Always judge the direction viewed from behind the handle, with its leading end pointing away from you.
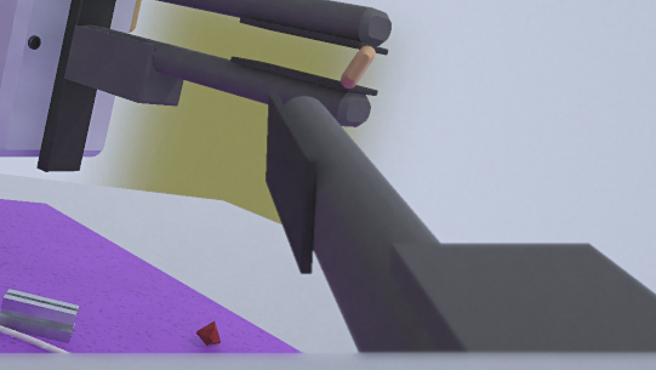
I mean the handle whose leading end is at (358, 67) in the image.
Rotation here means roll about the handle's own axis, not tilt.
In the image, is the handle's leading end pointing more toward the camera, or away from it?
Toward

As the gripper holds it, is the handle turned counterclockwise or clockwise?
Counterclockwise
